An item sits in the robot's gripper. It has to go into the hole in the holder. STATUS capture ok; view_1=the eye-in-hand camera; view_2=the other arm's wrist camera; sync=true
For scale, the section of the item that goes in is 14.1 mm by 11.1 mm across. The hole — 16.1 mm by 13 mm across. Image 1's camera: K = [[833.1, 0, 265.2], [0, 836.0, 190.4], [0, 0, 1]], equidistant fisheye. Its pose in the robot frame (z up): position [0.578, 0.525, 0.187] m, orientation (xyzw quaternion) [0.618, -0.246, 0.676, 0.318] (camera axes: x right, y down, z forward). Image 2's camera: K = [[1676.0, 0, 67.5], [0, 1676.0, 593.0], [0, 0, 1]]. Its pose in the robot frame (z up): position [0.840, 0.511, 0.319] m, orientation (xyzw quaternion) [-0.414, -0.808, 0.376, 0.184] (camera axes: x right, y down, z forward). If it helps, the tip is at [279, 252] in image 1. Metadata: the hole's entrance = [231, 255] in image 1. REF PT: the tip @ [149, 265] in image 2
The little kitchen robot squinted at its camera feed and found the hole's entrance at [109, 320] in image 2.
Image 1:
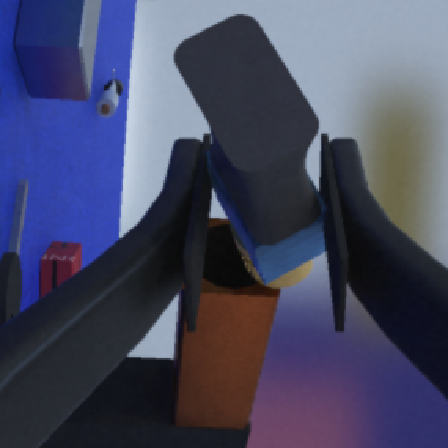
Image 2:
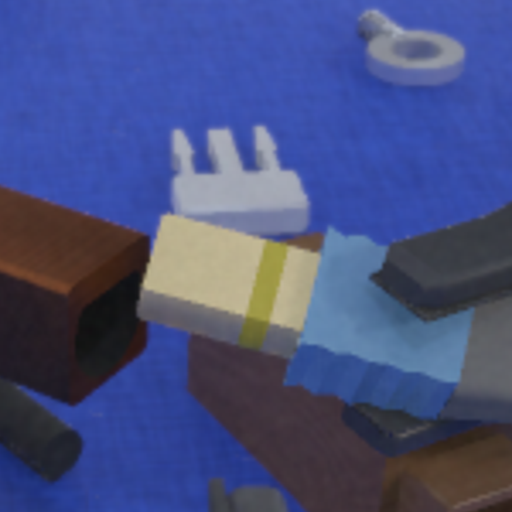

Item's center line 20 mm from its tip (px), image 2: [296, 304]
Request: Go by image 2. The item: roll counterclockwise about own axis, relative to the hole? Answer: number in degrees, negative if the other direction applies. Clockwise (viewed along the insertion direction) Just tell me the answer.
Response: 27
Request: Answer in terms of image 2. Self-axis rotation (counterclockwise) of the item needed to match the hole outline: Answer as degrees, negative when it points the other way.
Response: -27
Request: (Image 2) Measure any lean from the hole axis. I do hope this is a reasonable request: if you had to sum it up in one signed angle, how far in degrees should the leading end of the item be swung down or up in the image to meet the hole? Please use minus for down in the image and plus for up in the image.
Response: +4°
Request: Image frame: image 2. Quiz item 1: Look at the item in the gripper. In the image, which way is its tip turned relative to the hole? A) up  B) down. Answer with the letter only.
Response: B
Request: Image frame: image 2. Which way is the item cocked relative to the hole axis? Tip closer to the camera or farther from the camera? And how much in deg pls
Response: 27 degrees closer
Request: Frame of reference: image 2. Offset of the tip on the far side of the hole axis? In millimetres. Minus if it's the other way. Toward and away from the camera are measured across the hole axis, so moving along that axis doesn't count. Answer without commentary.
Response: -3.1
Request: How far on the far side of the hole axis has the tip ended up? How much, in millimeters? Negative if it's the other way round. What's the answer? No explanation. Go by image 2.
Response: -3.1
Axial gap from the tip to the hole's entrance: 4.7 mm
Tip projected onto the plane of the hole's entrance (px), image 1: [276, 267]
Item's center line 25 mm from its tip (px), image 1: [271, 215]
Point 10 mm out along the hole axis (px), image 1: [236, 222]
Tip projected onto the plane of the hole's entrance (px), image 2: [120, 255]
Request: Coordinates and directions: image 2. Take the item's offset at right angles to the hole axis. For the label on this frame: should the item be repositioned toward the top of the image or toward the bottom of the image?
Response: Bottom
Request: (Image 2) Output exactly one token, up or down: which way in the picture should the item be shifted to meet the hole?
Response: down
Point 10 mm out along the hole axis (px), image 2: [171, 343]
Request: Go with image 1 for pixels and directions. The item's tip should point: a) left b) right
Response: a
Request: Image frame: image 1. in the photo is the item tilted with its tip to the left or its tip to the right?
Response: right
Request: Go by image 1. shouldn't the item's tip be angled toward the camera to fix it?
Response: yes
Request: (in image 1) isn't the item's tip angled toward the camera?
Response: no
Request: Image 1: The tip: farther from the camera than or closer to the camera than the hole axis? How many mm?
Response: 0.9 mm closer
